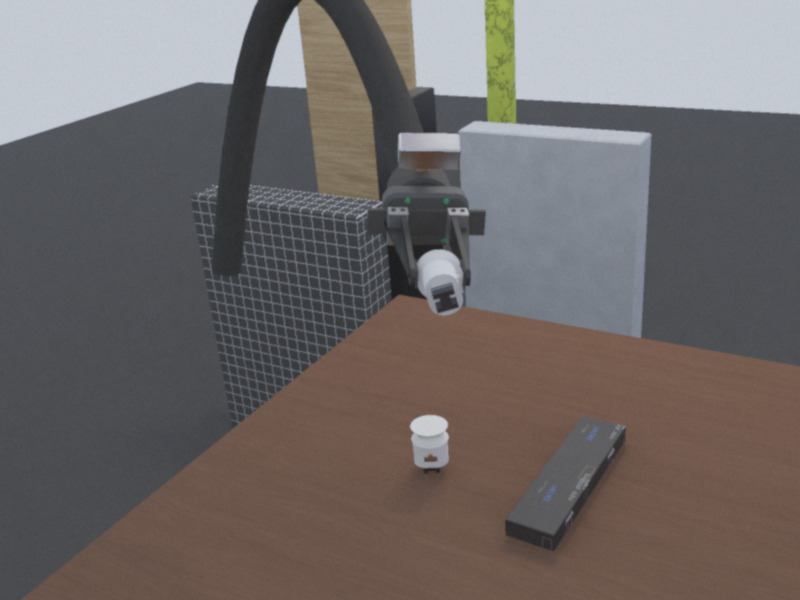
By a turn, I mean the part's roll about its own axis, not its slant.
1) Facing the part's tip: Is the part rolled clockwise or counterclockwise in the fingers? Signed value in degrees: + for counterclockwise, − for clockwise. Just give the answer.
+18
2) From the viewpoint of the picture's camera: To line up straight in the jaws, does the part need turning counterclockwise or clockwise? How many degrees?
18° clockwise
